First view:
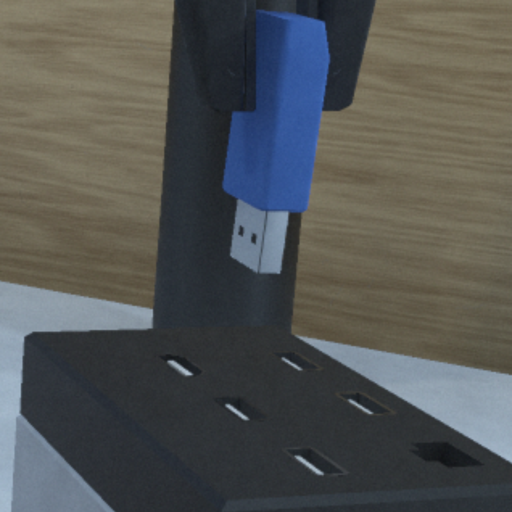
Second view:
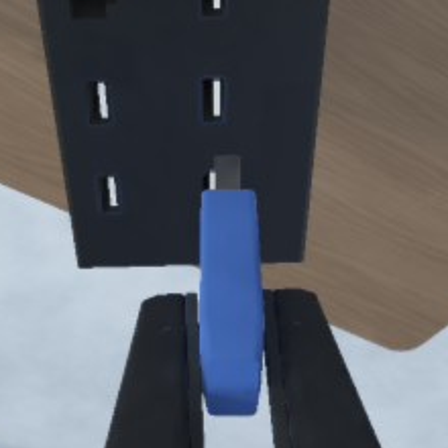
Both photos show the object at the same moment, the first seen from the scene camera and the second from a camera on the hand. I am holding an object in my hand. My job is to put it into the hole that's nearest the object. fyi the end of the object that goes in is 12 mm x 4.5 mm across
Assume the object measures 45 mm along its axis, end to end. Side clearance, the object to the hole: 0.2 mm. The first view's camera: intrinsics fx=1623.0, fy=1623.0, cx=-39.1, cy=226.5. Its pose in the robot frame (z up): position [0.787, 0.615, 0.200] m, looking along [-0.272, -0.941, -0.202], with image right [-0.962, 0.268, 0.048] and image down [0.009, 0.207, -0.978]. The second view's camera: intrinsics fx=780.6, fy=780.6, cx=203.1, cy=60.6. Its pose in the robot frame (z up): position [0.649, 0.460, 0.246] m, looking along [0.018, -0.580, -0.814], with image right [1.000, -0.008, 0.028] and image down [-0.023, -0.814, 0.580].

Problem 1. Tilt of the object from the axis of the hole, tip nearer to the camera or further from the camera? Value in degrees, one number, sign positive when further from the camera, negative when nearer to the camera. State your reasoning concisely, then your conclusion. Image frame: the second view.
If it were straight, the object would be seen about 44° from end-on
It's seen about 42° from end-on
Its rear end leans 44 - 42 = 2° nearer to the camera, so its tip points further from the camera
Final answer: 2

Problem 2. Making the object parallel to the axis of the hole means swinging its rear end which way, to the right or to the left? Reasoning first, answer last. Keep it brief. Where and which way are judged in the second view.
Tip at [226, 178]
30 mm back along its center line: [230, 303]
If it were straight, that would be at [236, 308]
The difference has a component of 6.0 px to the left
At about 6.19 px/mm, that's 6.0 / 6.19 = 1.0 mm
Its rear end leans asin(1.0 / 30) = 2° that way, so its tip points to the right
Final answer: Right

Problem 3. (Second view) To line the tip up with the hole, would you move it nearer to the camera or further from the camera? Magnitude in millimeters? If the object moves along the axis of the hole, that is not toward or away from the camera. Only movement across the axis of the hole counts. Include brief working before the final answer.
The second view: tip at [226, 178], hole at [213, 100]
The first view: tip at [254, 265], hole at [242, 408]
Let g be the gap along the axis, d the offset away from the second view's camera, and s the offset to the right in the second view
s ≈ 1.8 mm
In the second view it looks 15.2 mm out along the axis: 0.62 g + 0.78 d - 0.01 s = 15.2
In the first view it looks 26.0 mm out along the axis: 0.95 g + 0.26 d - 0.15 s = 26.0
Solving: g = 28.5 mm, d = -3.2 mm
Final answer: Further, 3.2 mm
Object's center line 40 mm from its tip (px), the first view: [285, 46]
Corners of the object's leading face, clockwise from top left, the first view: [229, 256], [251, 256], [280, 274], [257, 274]
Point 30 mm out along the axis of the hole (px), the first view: [255, 252]
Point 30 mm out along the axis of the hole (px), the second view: [218, 196]
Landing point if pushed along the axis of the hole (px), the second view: [220, 88]
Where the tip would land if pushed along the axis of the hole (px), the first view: [241, 414]
